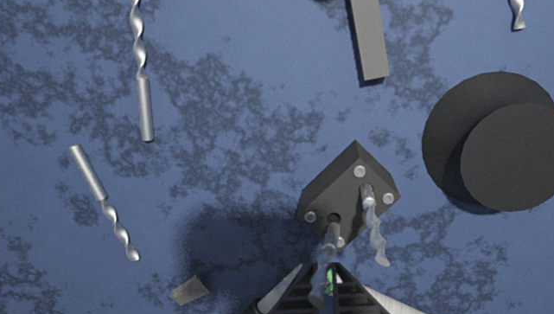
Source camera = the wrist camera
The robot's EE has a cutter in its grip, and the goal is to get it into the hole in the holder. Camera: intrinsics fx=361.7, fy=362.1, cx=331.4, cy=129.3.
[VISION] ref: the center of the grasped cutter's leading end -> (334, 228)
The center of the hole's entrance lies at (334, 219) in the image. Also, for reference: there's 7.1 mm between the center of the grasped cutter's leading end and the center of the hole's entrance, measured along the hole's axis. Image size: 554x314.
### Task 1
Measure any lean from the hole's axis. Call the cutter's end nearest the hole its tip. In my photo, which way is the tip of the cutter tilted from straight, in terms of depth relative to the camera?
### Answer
Away from the camera

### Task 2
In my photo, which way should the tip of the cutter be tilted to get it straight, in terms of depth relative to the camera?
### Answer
Toward the camera

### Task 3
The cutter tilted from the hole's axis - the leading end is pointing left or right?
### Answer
Right

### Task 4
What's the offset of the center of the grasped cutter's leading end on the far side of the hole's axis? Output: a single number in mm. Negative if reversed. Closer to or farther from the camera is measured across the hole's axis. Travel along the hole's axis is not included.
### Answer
1.7

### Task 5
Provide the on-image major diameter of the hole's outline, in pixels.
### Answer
13

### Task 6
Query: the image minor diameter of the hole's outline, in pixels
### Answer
12

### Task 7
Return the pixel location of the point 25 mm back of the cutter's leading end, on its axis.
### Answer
(331, 241)

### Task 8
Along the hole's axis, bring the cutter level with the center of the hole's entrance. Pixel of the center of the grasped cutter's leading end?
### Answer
(333, 221)

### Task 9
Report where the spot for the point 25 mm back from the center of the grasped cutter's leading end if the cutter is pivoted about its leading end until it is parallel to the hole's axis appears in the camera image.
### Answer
(334, 253)
